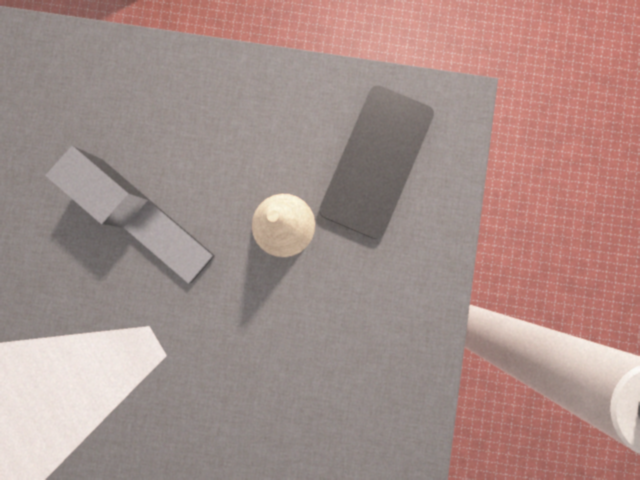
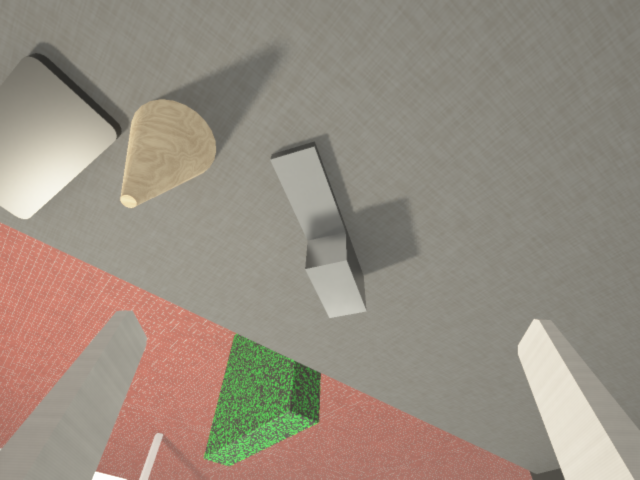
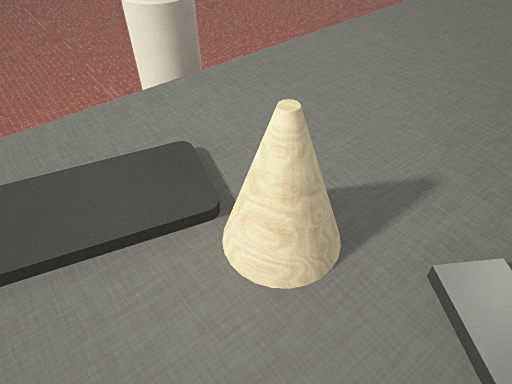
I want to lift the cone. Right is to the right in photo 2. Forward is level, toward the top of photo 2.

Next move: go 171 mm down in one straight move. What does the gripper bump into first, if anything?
Nothing
